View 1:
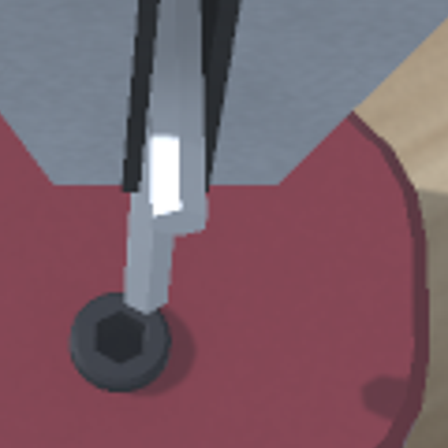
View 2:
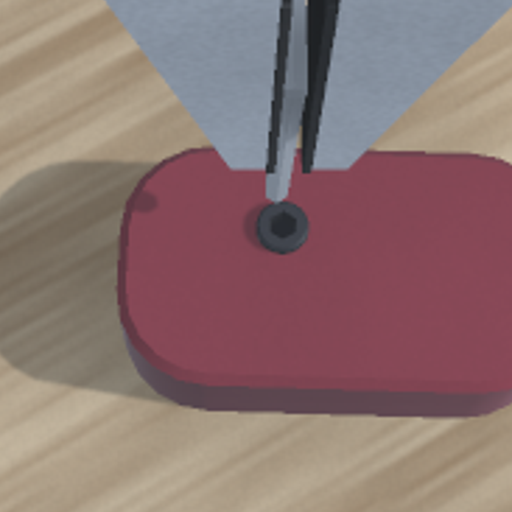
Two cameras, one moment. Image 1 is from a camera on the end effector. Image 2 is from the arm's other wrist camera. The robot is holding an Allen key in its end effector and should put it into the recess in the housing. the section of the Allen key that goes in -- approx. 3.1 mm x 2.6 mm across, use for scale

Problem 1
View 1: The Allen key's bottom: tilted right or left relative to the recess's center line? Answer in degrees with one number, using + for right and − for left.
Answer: 0.7
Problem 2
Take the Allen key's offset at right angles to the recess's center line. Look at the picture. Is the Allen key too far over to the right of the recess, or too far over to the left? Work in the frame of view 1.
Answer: right
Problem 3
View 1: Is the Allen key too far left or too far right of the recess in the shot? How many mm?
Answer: Right, 1.3 mm
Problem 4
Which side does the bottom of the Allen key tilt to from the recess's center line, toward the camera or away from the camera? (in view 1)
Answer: toward
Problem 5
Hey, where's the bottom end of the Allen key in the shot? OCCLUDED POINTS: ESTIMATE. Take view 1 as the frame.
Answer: [145, 293]
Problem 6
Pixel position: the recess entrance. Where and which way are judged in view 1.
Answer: [120, 337]
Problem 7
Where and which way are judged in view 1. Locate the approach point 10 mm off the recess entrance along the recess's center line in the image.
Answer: [125, 287]
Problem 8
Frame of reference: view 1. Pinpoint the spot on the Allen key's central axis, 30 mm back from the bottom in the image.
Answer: [165, 66]
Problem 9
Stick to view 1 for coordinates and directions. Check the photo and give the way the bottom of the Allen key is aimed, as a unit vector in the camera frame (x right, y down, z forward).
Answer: [0.00, 0.42, 0.91]
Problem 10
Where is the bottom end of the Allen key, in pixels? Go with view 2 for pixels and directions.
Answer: [276, 191]
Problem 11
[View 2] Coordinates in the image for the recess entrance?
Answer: [282, 224]
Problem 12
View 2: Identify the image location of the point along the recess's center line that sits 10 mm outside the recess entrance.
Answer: [286, 197]
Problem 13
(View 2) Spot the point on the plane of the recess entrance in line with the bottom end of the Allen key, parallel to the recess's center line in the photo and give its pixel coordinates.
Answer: [272, 220]
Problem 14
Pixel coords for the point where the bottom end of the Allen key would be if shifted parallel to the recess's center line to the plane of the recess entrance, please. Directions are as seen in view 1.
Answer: [139, 345]
